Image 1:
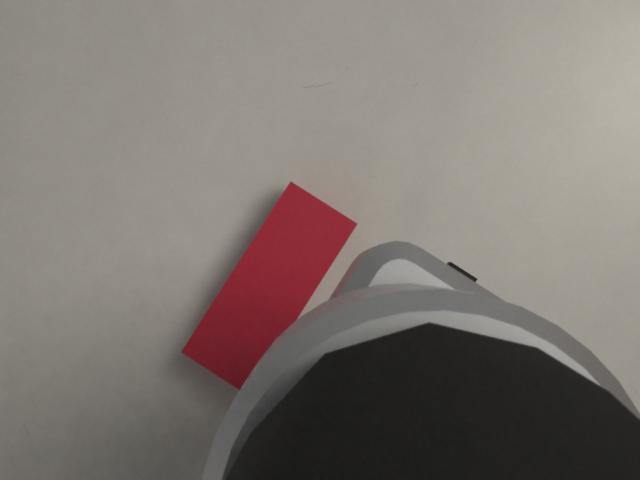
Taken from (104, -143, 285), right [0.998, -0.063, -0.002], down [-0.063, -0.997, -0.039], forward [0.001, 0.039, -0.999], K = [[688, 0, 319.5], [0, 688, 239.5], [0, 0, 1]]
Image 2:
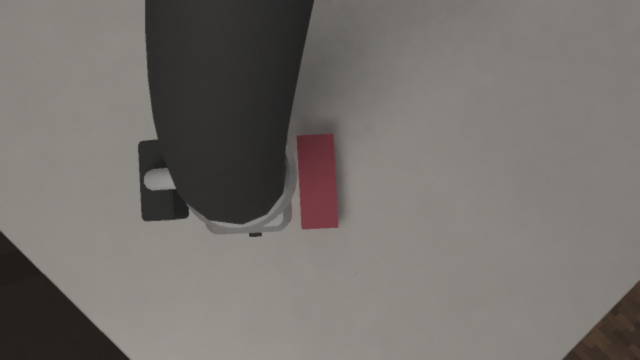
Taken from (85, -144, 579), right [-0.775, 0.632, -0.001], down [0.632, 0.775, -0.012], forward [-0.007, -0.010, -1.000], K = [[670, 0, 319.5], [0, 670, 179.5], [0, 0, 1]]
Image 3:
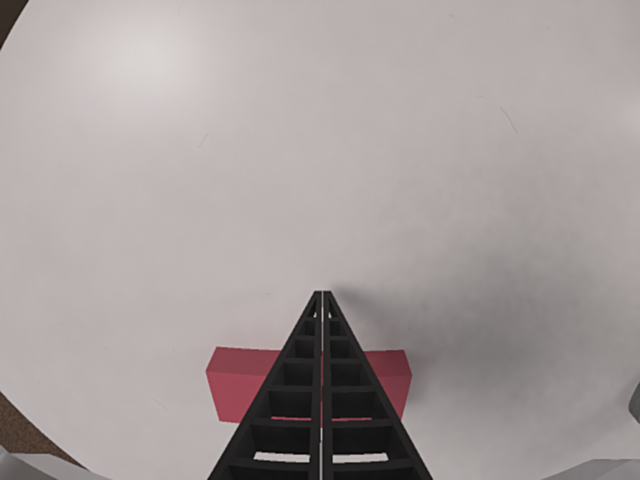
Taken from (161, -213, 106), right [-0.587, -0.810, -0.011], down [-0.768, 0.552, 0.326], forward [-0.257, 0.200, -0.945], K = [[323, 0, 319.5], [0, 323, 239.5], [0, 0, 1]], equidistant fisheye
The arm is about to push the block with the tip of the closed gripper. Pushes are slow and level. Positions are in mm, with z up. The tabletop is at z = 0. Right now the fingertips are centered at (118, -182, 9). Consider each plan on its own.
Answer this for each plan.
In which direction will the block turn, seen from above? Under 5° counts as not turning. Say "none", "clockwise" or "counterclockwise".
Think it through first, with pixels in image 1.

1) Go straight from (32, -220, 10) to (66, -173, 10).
Center of mass: (271, 287)
Path: (151, 473) to (230, 349)
The line of the push goes through the center of mass.
That leaves almost no lever to turn it.
Answer: none

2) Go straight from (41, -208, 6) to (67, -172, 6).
Center of mass: (271, 287)
Path: (174, 437) to (234, 344)
The line of the push goes through the center of mass.
That leaves almost no lever to turn it.
Answer: none

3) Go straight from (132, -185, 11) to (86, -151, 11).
Center of mass: (271, 287)
Path: (396, 368) to (276, 290)
The line of the push goes through the center of mass.
That leaves almost no lever to turn it.
Answer: none

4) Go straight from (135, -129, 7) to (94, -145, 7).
Center of mass: (271, 287)
Path: (395, 228) to (296, 274)
The line of the push goes through the center of mass.
The fingertip meets that side 57° from head-on, so it slides along it, and the force ends up right of the center of mass.
That turns it counterclockwise.
Answer: counterclockwise

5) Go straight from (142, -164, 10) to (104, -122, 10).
Center of mass: (271, 287)
Path: (418, 314) to (318, 214)
Looking along the push, its line passes 34 mm right of the center of mass.
Pushing on the right turns it counterclockwise.
Answer: counterclockwise

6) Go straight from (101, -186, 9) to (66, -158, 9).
Center of mass: (271, 287)
Path: (321, 375) to (229, 311)
Looking along the push, its line passes 17 mm left of the center of mass.
Pushing on the left turns it clockwise.
Answer: clockwise
